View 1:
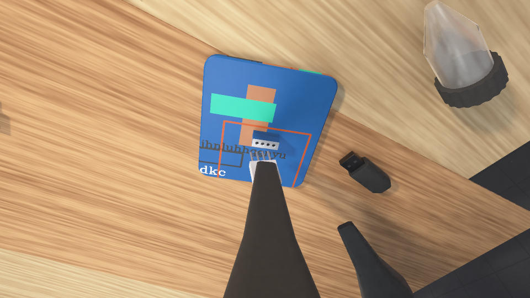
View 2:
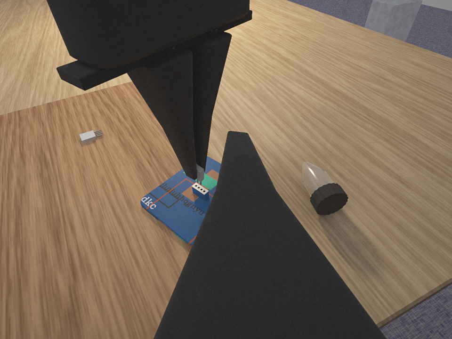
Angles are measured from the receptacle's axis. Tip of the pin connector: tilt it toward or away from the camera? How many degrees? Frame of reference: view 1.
Away, 9°

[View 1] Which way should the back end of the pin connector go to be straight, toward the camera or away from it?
Toward the camera, by 9°.

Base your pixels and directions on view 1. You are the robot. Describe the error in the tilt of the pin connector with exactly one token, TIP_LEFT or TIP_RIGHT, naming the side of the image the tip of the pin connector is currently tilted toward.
TIP_LEFT

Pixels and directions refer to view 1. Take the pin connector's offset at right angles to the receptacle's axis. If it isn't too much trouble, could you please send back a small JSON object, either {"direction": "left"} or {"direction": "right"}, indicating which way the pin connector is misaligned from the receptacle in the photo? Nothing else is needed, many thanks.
{"direction": "left"}

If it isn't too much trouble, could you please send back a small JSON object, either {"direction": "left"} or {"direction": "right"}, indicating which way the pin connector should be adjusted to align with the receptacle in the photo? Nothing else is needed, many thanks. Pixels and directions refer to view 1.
{"direction": "right"}
